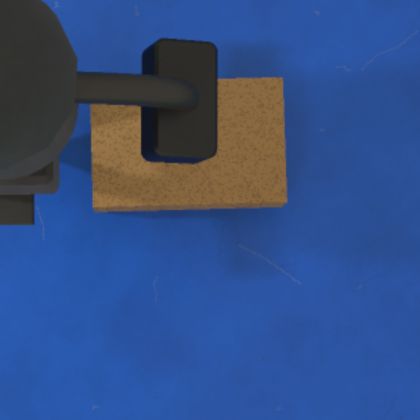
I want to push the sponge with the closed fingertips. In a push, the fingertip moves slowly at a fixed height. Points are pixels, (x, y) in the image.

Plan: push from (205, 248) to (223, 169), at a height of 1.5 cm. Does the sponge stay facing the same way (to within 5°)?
No.
